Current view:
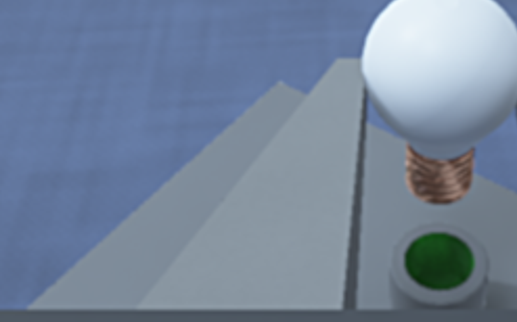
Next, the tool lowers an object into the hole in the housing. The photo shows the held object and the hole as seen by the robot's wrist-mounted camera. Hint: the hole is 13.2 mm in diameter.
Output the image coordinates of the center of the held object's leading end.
(439, 180)

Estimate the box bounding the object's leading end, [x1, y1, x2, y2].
[406, 157, 471, 206]

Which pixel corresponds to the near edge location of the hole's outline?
(437, 291)

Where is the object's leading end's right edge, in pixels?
(471, 182)

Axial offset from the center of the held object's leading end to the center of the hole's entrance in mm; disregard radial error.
16.1 mm

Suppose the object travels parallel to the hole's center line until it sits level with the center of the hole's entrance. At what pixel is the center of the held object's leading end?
(436, 238)

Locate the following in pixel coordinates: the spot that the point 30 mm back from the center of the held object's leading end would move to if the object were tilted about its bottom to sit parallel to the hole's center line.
(444, 52)

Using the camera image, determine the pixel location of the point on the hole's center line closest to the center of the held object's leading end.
(441, 202)

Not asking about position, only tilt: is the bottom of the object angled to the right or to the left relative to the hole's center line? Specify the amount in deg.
0.0°

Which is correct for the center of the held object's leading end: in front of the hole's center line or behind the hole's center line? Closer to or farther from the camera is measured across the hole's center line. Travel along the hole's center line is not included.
Behind

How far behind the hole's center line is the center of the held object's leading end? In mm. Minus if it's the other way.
+5.0

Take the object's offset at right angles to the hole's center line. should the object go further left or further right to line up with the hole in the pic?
further right

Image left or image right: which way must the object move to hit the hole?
Image right

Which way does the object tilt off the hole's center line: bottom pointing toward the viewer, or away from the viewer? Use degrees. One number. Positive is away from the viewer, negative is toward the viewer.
0.0

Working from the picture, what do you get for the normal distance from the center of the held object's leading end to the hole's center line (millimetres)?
5.0 mm
